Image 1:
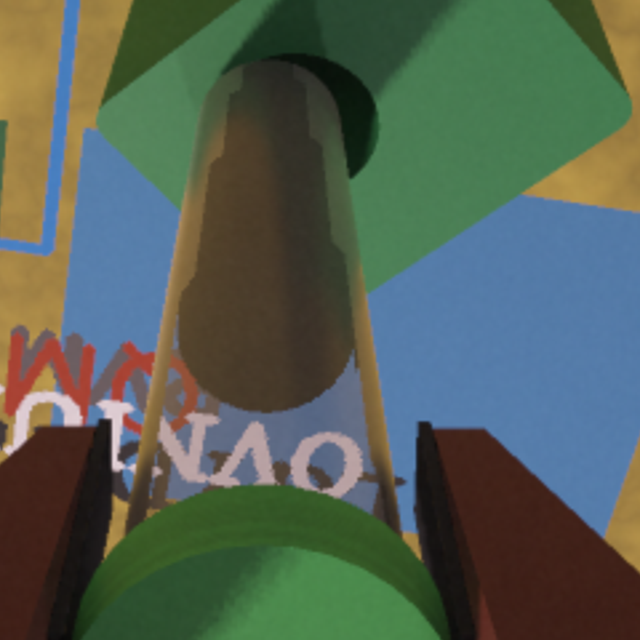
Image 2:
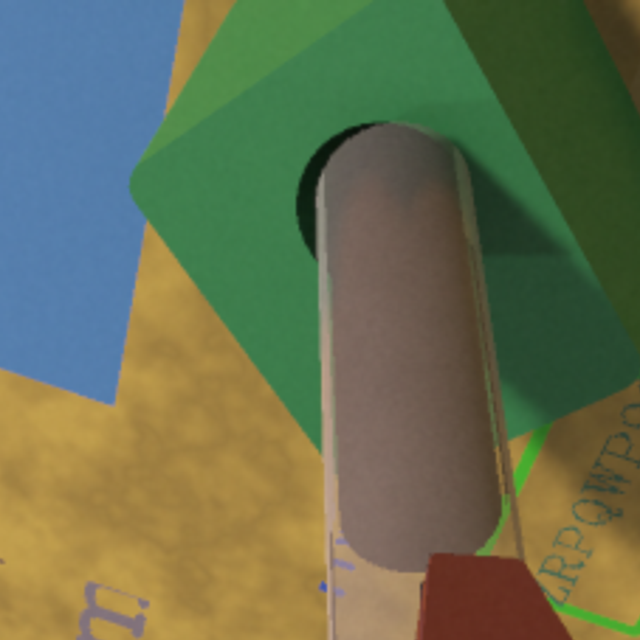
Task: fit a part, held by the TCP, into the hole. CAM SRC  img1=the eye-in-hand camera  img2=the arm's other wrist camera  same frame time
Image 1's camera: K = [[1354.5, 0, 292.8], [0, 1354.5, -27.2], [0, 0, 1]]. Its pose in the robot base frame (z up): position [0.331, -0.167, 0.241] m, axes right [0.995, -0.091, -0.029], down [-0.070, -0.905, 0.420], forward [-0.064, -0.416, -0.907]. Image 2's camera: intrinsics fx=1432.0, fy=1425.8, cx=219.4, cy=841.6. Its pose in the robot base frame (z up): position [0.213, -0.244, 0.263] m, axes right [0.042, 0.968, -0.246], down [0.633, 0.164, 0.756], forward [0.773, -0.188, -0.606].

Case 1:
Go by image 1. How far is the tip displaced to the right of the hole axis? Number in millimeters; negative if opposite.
-4
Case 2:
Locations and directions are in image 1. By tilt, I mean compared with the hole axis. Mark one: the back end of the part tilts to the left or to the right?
right
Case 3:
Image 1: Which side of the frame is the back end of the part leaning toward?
Right
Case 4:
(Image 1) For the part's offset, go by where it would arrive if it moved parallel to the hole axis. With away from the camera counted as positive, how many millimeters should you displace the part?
1 mm
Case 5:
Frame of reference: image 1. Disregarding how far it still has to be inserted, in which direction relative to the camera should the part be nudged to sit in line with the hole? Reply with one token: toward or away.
away
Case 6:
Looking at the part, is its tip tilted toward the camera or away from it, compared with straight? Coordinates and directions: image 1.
away
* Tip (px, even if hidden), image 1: (268, 126)
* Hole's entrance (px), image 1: (296, 126)
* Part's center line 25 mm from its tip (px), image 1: (268, 185)
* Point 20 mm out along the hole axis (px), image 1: (292, 201)
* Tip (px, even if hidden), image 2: (392, 194)
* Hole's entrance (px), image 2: (382, 212)
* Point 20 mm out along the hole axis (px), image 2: (356, 283)
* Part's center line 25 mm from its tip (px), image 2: (401, 298)
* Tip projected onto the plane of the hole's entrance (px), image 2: (395, 186)
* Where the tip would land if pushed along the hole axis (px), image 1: (269, 118)
